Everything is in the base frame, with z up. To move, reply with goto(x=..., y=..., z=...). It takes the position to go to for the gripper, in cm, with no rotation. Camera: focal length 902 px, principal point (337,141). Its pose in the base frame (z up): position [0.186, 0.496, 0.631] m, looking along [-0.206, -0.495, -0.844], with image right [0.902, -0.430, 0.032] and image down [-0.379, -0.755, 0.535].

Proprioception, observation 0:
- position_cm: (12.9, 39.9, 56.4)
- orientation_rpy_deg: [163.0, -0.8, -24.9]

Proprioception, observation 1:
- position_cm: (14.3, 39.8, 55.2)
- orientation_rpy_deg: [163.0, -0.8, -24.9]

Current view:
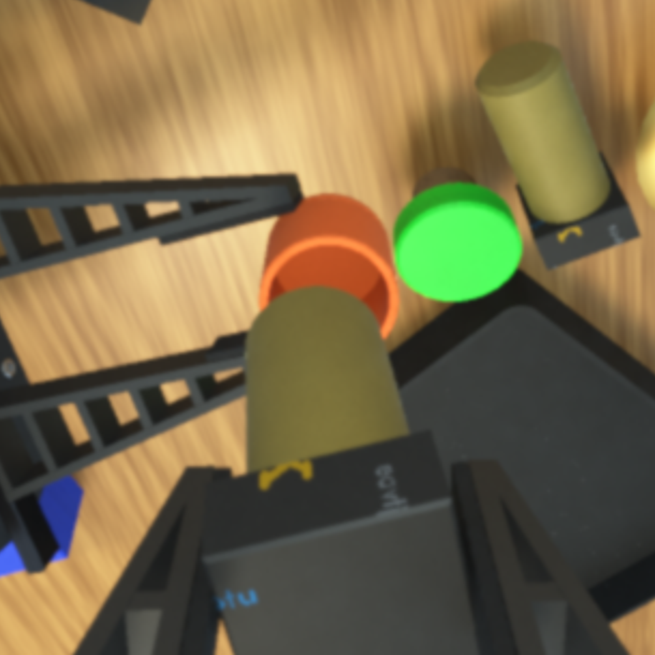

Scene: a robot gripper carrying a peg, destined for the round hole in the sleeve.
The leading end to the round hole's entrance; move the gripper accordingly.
goto(x=14.3, y=39.0, z=53.3)

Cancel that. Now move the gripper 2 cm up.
goto(x=14.3, y=39.8, z=57.2)

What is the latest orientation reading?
[163.0, -0.8, -24.9]
